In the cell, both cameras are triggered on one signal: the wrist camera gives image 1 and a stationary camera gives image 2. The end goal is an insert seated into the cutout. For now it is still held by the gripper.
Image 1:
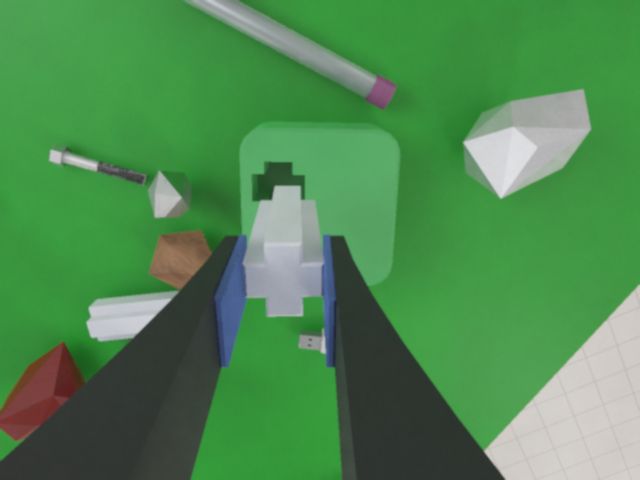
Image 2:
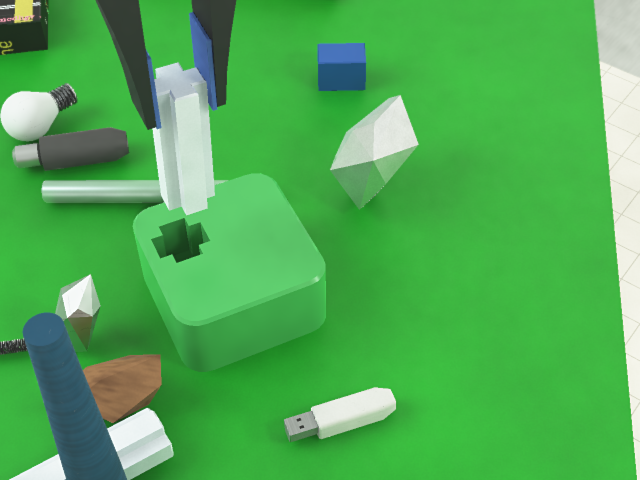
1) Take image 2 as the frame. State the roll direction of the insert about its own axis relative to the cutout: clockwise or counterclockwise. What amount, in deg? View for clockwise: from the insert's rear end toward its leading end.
1° counterclockwise

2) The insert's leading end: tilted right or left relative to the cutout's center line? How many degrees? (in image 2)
2° left

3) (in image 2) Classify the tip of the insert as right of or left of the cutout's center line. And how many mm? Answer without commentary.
6 mm right

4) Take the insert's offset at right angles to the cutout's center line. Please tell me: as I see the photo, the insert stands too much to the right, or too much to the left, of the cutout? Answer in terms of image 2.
Too much to the right

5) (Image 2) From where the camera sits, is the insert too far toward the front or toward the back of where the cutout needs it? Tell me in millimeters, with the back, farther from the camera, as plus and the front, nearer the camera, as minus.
-1 mm

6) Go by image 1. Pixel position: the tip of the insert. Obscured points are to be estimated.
(288, 211)

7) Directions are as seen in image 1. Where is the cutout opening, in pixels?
(278, 188)

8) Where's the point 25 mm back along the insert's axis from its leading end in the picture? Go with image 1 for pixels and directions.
(286, 233)

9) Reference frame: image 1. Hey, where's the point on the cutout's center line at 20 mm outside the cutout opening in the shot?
(274, 199)

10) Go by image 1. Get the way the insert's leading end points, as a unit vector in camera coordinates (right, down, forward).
[-0.03, -0.32, 0.95]

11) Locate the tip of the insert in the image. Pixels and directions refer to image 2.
(188, 196)

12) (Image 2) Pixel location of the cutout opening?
(180, 240)

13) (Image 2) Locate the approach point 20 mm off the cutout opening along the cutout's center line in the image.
(175, 208)

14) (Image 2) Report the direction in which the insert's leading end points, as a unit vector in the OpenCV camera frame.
[-0.02, 0.65, 0.76]

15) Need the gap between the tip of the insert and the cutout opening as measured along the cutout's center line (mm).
27

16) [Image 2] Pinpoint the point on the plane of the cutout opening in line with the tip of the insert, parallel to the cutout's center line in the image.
(194, 240)

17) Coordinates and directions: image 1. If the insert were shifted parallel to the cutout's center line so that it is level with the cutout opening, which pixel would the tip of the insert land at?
(291, 194)
